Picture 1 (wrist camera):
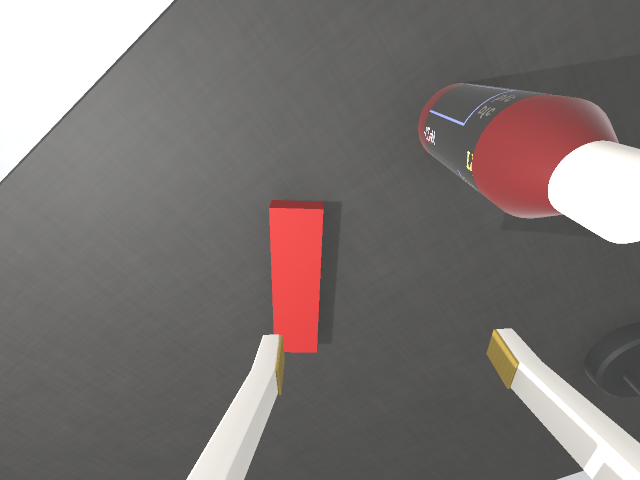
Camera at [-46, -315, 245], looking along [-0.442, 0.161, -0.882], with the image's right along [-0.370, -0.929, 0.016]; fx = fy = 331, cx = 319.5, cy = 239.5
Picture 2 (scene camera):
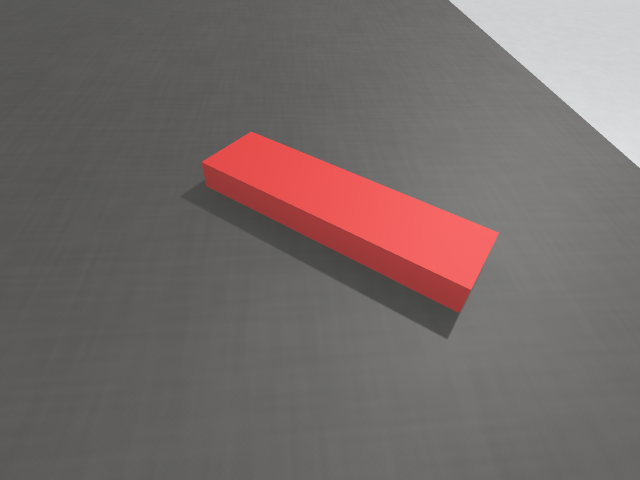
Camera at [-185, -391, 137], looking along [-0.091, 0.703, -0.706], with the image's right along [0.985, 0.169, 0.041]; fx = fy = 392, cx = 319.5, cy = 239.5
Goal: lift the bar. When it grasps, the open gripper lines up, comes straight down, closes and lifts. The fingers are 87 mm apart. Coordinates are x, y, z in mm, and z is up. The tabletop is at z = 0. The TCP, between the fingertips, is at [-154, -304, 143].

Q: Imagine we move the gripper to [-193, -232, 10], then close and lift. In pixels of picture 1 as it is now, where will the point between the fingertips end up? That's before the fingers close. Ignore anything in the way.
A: [289, 283]

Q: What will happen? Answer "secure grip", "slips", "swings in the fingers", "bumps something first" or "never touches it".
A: secure grip
